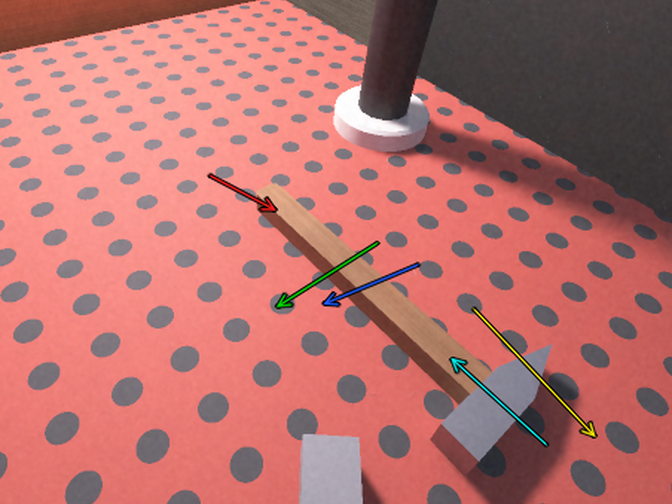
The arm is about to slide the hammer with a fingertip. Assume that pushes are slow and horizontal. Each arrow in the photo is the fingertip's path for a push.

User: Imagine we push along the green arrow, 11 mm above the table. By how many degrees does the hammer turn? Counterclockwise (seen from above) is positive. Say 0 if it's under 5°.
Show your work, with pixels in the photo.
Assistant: The push goes from [377, 243] to [278, 306].
In the photo, it goes mostly left.
The center of mass is at [470, 386].
The push's line passes above the center of mass.
Pushing left, above the center of mass, turns it counterclockwise.
Answer: 36
